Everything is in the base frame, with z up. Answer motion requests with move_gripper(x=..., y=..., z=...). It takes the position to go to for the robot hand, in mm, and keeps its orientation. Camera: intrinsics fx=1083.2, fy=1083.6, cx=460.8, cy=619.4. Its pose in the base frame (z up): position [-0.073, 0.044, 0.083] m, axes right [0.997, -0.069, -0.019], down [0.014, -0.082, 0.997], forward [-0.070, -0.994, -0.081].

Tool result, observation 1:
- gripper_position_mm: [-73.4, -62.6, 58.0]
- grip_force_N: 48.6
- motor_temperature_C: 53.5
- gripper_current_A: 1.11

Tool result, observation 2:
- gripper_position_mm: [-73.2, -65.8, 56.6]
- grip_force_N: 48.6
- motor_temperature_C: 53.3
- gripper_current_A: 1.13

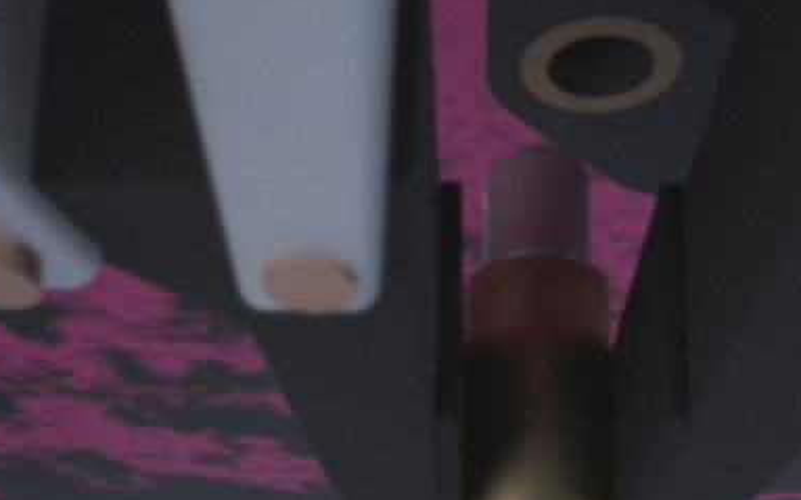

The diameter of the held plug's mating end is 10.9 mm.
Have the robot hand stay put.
move_gripper(x=-73.2, y=-65.8, z=56.6)

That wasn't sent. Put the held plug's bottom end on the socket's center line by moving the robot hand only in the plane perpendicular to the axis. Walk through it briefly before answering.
Now at [-73.2, -65.8, 56.6]
Move by [6.4, 0.8, 0.0]
x: -73.2 + 6.4 = -66.8
y: -65.8 + 0.8 = -65.0
z: 56.6 + 0.0 = 56.6
Answer: move_gripper(x=-66.8, y=-65.0, z=56.6)

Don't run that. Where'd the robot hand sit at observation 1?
[-73.4, -62.6, 58.0]
